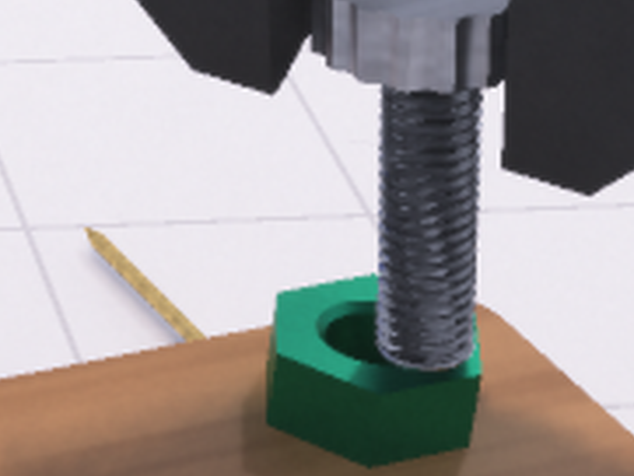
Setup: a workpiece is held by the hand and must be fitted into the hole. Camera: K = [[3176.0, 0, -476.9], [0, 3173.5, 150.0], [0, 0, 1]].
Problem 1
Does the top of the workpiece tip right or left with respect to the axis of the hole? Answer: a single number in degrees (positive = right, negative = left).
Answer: -6

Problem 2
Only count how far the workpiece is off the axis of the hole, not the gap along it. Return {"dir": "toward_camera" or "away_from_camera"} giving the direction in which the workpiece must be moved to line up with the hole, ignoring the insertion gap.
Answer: {"dir": "away_from_camera"}

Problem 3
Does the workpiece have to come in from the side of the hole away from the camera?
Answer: No
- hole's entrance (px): [377, 332]
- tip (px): [425, 347]
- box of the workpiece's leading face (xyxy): [377, 322, 473, 372]
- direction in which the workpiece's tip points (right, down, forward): [0.11, 0.87, 0.48]
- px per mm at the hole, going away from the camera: 6.3
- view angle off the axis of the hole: 58°
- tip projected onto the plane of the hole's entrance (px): [424, 353]
